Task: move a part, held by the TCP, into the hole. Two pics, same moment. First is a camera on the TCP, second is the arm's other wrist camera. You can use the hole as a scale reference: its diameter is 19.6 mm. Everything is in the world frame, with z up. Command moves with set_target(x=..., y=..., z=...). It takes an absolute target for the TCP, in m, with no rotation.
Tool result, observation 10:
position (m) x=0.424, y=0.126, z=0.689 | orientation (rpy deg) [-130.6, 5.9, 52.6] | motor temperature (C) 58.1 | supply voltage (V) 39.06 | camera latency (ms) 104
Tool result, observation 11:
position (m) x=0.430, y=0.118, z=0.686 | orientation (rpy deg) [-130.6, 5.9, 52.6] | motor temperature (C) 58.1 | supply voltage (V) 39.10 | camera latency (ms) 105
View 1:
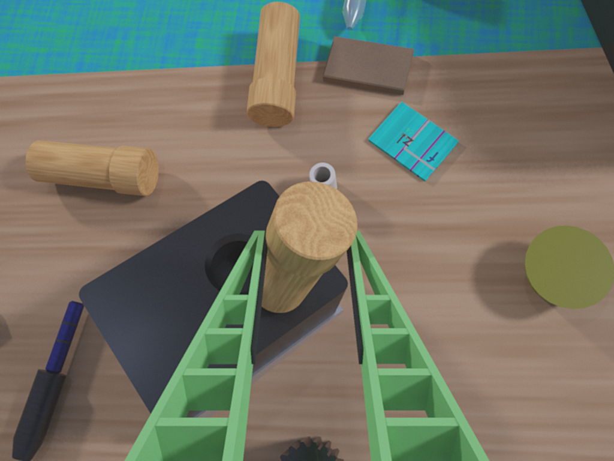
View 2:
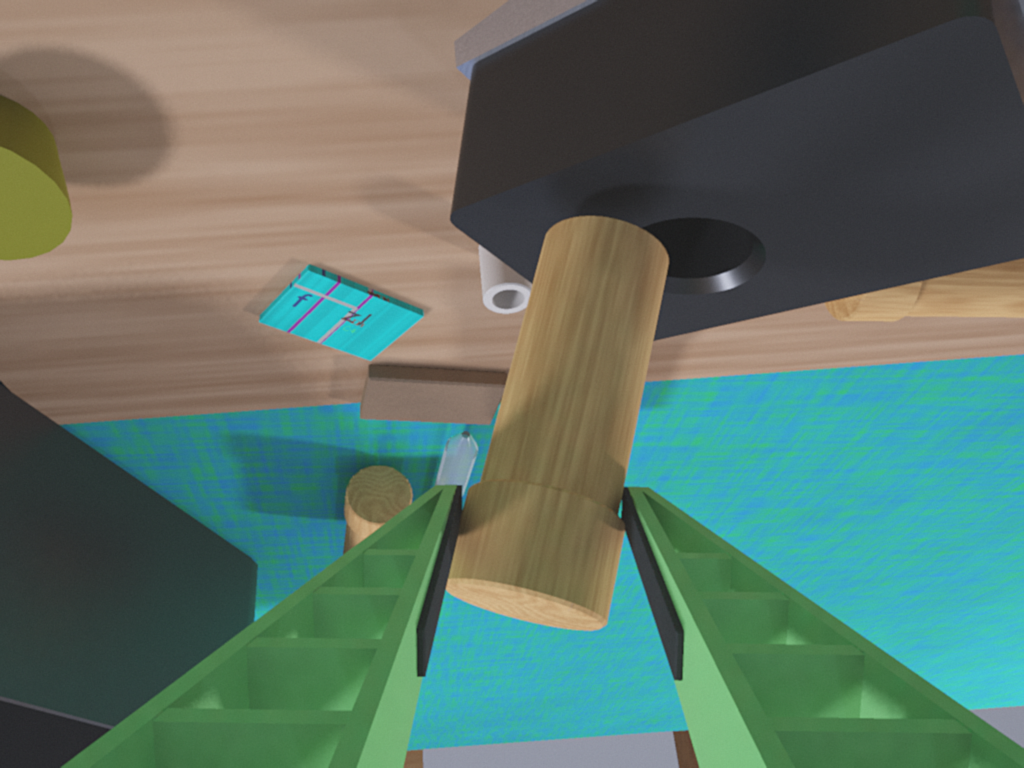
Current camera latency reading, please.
105 ms
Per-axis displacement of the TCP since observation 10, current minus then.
x=0.006, y=-0.008, z=-0.003
